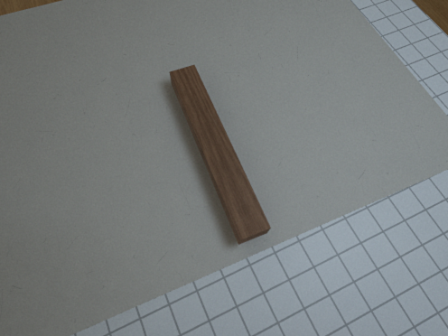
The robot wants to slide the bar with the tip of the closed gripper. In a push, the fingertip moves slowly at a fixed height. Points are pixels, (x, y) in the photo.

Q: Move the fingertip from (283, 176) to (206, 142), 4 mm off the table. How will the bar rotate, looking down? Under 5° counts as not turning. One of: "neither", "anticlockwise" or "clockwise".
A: neither
